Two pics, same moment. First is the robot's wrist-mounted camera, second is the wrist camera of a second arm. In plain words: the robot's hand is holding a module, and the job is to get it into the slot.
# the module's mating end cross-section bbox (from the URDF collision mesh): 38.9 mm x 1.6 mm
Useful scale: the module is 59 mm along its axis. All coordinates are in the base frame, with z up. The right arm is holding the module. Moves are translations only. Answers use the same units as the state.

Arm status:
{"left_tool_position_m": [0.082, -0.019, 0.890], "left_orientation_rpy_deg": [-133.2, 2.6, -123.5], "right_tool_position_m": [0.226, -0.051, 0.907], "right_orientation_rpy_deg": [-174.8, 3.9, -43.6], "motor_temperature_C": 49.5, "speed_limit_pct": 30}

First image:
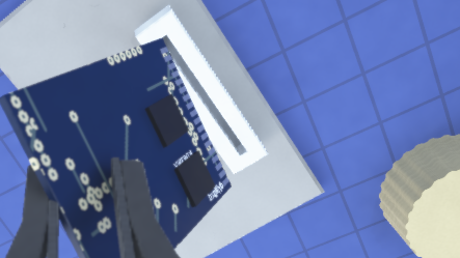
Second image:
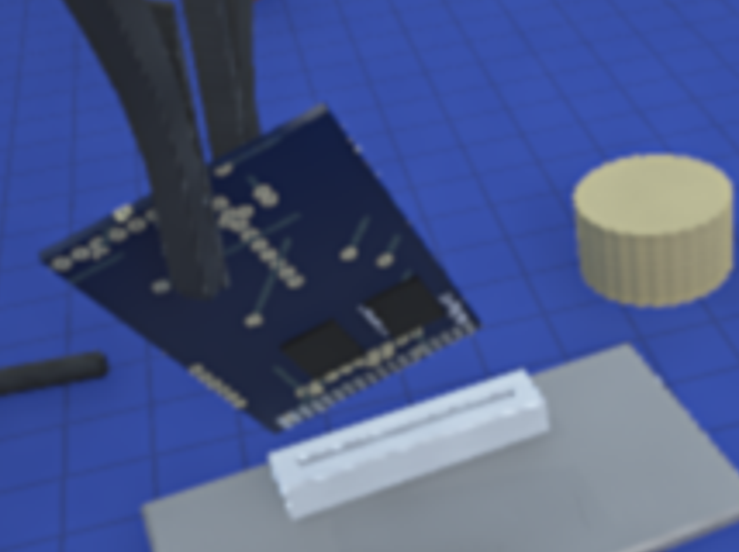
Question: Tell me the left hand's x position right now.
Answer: 0.082
